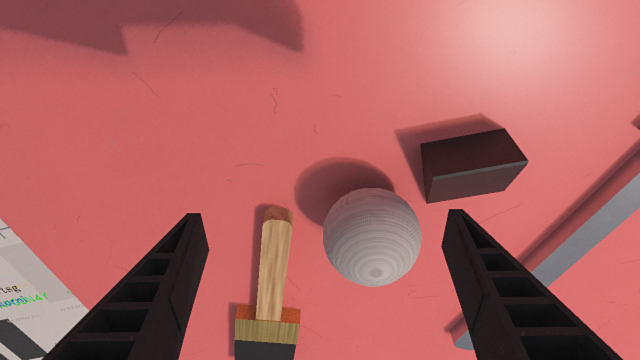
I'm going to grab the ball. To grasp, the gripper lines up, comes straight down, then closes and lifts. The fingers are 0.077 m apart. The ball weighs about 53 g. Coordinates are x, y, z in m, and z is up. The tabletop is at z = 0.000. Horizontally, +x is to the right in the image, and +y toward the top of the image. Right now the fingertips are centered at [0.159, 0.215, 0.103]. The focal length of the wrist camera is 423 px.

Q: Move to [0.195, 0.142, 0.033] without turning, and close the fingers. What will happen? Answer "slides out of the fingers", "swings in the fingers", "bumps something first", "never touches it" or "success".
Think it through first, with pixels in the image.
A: Open fingertips: [317, 242] and [455, 240]
Their height above the table: 0.033 m
Way in: clear.
The fingers overlap it by 0.023 m from their tips.
Width at the pads: 0.053 m
Once gripped, the pads press on it about 10° from head-on.
Weight: about 53 g
Center of mass: [371, 236], 0.001 m horizontally from the middle of where it's gripped
The pads can hold that.
Answer: success

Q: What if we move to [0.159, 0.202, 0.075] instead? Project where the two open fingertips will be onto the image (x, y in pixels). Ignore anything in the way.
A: [225, 207] and [422, 204]

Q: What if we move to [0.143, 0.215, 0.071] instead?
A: [181, 175] and [383, 172]

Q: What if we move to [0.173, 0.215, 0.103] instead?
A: [247, 231] and [487, 228]

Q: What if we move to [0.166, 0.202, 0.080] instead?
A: [241, 217] and [442, 214]
